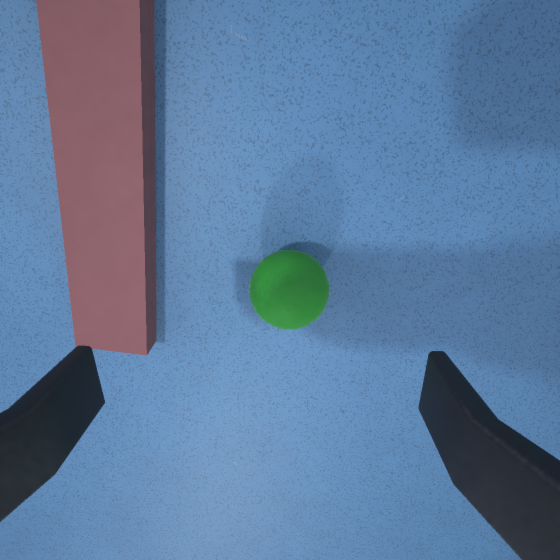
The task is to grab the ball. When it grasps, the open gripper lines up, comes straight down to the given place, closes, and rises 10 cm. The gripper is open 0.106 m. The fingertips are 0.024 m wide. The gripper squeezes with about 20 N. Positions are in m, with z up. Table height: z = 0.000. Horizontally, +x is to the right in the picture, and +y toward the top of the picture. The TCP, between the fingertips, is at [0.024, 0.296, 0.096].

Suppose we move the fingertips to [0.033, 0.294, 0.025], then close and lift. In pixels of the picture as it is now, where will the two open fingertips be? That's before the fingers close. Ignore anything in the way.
[185, 291] and [392, 293]

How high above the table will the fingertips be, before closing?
0.025 m

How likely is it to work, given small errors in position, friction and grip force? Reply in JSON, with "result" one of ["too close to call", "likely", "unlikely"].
{"result": "likely"}

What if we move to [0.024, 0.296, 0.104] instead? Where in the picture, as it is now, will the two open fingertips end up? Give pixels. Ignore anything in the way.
[87, 391] and [431, 397]
